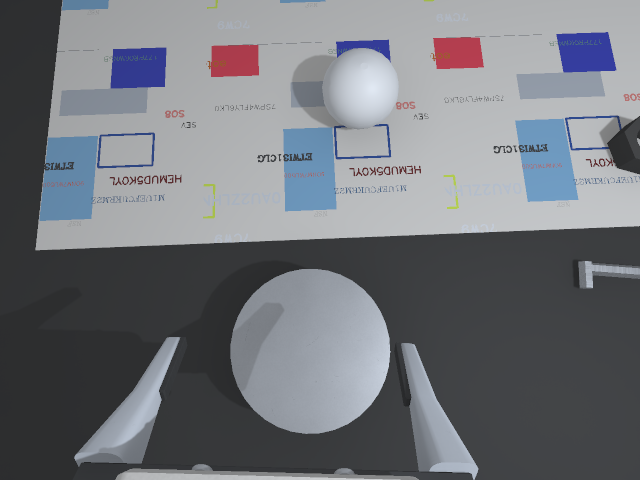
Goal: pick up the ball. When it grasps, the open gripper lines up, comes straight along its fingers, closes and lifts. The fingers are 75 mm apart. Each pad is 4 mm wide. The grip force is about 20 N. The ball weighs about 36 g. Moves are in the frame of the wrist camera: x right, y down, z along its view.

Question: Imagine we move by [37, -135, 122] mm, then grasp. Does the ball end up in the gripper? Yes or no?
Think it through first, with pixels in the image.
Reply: Open fingertips: [302, 89] and [417, 92]
Their height above the table: 19 mm
Way in: clear.
The fingers overlap it by 30 mm from their tips.
Width at the pads: 48 mm
Once gripped, the pads press on it about 5° from head-on.
Weight: about 36 g
Center of mass: [360, 89]
The pads can hold that.
Answer: Yes

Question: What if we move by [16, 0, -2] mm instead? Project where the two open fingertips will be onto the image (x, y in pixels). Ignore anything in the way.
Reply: [228, 342] and [439, 348]

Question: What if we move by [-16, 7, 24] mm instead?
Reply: [167, 344] and [346, 348]

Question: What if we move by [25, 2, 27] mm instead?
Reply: [265, 329] and [441, 334]
